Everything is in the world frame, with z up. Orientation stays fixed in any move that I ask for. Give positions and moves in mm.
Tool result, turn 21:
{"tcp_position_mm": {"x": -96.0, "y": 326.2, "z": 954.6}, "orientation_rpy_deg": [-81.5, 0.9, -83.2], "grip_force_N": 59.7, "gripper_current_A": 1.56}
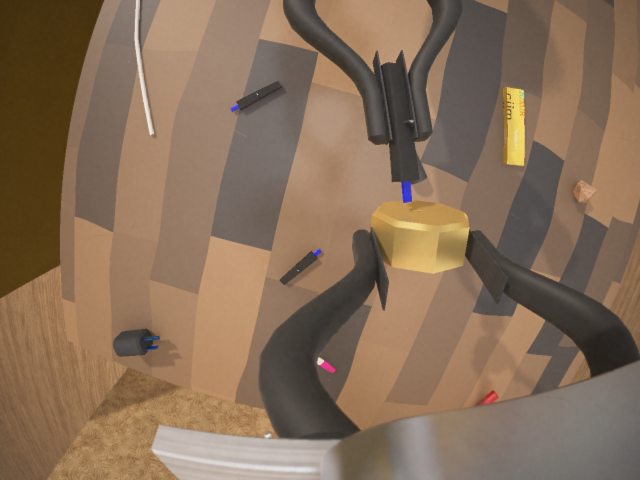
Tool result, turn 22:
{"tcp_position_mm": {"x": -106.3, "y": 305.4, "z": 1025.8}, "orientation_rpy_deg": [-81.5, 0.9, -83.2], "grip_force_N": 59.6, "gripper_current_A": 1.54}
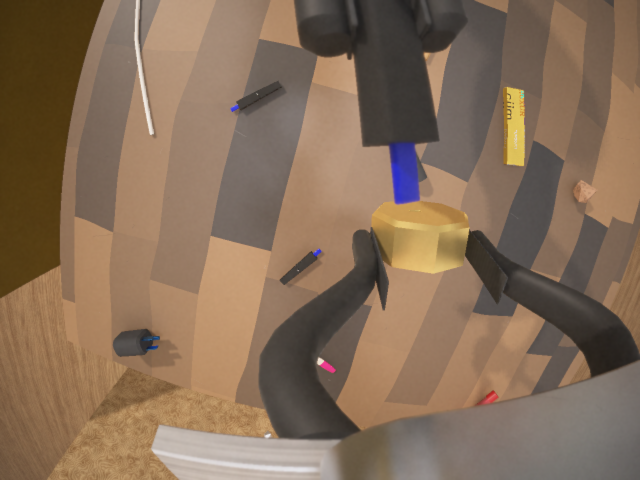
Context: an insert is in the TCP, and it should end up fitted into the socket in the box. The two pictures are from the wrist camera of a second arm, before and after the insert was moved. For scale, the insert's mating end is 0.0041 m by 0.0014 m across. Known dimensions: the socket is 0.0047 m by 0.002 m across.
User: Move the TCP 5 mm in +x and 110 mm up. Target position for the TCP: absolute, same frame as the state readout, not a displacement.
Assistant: {"x": -101.3, "y": 305.4, "z": 1135.8}
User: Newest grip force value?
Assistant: 59.6 N
